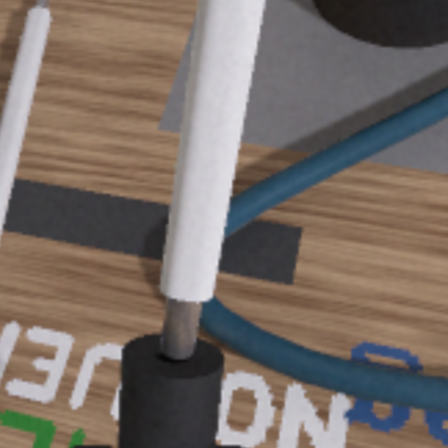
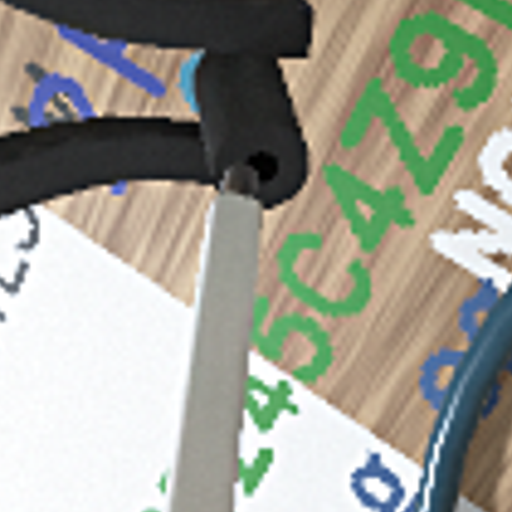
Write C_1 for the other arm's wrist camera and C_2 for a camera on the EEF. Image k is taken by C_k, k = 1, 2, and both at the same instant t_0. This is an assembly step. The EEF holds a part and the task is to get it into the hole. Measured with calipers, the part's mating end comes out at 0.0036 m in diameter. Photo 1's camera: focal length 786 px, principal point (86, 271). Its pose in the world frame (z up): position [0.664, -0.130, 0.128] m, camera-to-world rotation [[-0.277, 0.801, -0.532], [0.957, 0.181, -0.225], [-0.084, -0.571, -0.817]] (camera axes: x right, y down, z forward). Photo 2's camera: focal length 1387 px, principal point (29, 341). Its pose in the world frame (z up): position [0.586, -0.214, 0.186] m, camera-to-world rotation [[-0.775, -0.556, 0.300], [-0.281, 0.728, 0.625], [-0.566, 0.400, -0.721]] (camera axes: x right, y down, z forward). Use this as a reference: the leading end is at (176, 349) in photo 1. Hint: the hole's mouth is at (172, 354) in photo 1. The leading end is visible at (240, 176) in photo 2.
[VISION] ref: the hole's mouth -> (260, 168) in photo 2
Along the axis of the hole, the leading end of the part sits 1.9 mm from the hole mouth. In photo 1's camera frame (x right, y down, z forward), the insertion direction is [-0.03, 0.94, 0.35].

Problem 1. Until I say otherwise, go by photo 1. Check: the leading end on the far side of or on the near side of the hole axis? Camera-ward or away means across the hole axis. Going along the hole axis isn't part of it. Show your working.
Photo 1: leading end at (176, 349), hole at (172, 354)
Photo 2: leading end at (240, 176), hole at (260, 168)
Let g be the gap along the axis, d the offset away from photo 1's camera, and s the offset to the right in photo 1
s ≈ 0.4 mm
In photo 1 it looks 0.6 mm out along the axis: 0.9 g + 0.44 d = 0.6
In photo 2 it looks -2.4 mm across the axis (right is positive): 0.89 d - 0.45 s = -2.4
Solving: g = 1.9 mm, d = -2.5 mm
=> Near side
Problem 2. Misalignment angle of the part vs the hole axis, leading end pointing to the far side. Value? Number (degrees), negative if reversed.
10
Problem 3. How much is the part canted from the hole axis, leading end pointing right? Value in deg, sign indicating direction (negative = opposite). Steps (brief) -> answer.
Leading end at (176, 349)
30 mm back along its center line: (221, 62)
If it were straight, that would be at (198, 50)
The difference has a component of 23.2 px right
At about 11.56 px/mm, that's 23.2 / 11.56 = 2.0 mm
Its back end leans asin(2.0 / 30) = 4° that way, so its leading end points left
=> -4
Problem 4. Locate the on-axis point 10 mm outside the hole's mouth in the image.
(178, 267)
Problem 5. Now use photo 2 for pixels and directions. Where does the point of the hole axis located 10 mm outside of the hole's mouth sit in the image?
(273, 214)
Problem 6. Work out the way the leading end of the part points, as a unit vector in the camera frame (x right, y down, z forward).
[0.18, -0.62, 0.76]
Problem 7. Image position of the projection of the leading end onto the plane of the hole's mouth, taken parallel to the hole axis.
(238, 168)
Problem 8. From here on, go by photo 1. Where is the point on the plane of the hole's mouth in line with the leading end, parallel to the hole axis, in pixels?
(175, 365)
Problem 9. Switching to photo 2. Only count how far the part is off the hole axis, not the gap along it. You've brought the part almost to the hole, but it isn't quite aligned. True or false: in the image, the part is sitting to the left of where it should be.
True
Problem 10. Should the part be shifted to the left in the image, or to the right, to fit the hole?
It should be shifted to the right.
